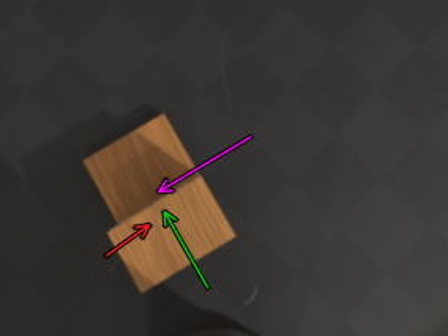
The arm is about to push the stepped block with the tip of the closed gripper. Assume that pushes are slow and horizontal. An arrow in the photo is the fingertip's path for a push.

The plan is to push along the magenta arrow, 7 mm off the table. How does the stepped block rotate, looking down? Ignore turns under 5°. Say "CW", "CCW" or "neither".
CCW
